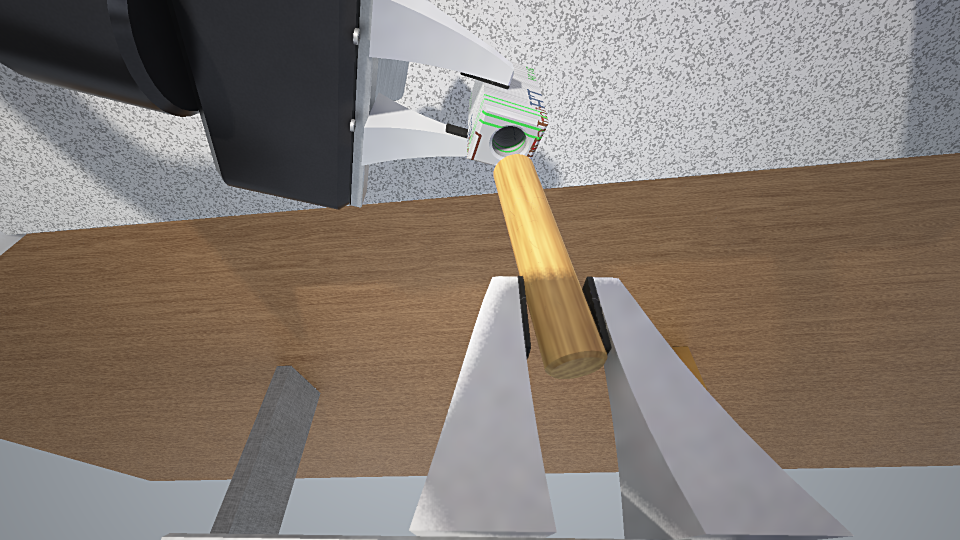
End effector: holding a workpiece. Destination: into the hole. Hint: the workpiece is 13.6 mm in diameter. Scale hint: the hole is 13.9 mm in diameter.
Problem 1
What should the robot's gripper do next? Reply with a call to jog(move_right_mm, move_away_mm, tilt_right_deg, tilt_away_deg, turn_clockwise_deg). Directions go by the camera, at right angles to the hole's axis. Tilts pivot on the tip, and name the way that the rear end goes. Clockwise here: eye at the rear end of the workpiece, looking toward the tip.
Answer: jog(-0.4, 6.6, -8, -4, 0)
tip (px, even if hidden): [513, 169]
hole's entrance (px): [509, 143]
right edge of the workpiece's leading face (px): [530, 166]
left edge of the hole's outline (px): [491, 146]
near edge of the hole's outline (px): [507, 127]
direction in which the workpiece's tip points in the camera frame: [-0.13, -0.78, 0.61]
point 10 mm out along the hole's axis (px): [510, 158]
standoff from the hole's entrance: 27.1 mm
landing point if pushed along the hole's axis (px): [508, 128]
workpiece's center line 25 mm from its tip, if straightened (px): [518, 221]
